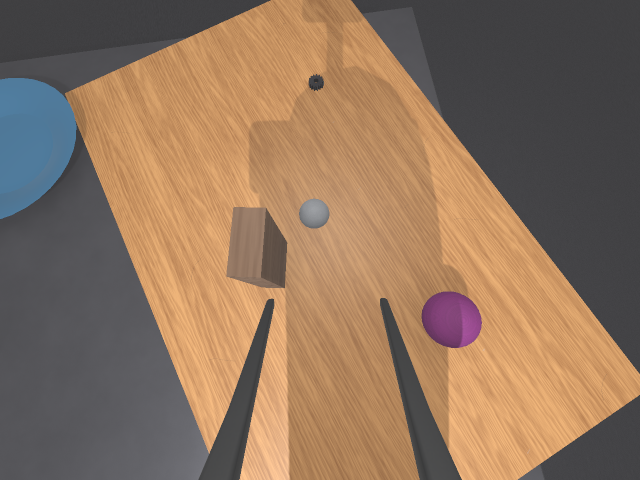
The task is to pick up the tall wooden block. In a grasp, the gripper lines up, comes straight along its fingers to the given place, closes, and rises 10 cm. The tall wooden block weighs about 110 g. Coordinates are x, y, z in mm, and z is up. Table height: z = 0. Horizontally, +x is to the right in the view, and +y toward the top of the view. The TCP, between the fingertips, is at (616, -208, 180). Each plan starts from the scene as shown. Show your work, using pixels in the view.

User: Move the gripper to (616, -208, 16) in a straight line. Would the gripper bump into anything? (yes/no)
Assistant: Path of the gripper's tip: (326, 301) to (326, 304)
Height above the table: 180 mm to 16 mm
Nothing is in the way.
Answer: no

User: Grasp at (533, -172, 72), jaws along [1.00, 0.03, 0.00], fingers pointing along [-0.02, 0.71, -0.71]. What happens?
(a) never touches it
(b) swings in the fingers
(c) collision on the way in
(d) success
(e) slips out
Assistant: Open fingertips: (209, 265) and (268, 263)
Their height above the table: 72 mm
Way in: a finger hits the tall wooden block at (265, 280).
Answer: c

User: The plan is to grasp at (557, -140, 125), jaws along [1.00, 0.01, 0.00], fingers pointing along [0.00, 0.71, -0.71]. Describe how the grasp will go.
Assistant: Open fingertips: (215, 214) and (286, 213)
Their height above the table: 125 mm
Way in: clear.
The fingers overlap it by 1 mm from their tips.
They meet a corner or a slope.
That's too steep for friction to hold.
Answer: It slips out as the fingers close.

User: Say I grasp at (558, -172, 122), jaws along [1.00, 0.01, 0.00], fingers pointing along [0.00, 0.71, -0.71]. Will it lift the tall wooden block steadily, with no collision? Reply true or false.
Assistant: Open fingertips: (215, 254) and (287, 254)
Their height above the table: 122 mm
Way in: clear.
The fingers overlap it by 5 mm from their tips.
Width at the pads: 26 mm
Once gripped, the pads press on it head-on.
Weight: about 110 g
Center of mass: (264, 255)
The pads can hold that.
Answer: true

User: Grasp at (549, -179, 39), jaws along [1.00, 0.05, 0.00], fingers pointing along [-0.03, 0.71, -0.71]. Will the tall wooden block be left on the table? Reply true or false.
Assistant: Open fingertips: (235, 276) and (289, 274)
Their height above the table: 39 mm
Way in: clear.
The fingers overlap it by 19 mm from their tips.
Width at the pads: 27 mm
Once gripped, the pads press on it head-on.
Weight: about 110 g
Center of mass: (264, 255)
The pads can hold that.
Answer: false
